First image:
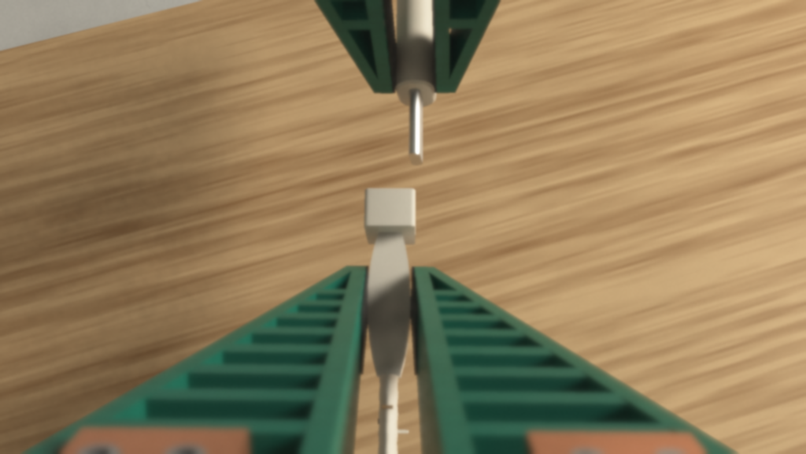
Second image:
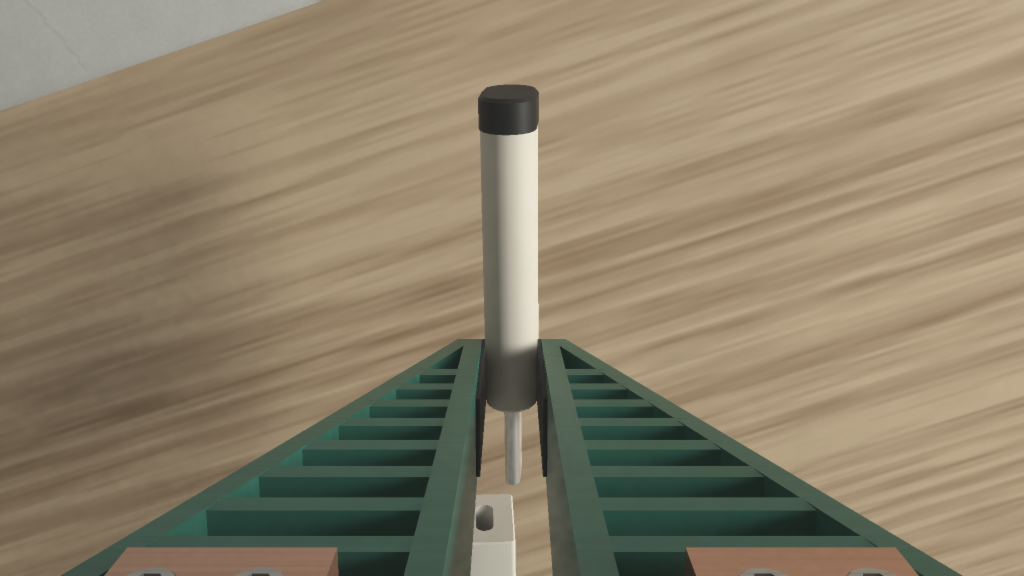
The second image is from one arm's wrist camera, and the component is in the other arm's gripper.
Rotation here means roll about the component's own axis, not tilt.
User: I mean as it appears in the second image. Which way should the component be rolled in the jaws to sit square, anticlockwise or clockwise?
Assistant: anticlockwise
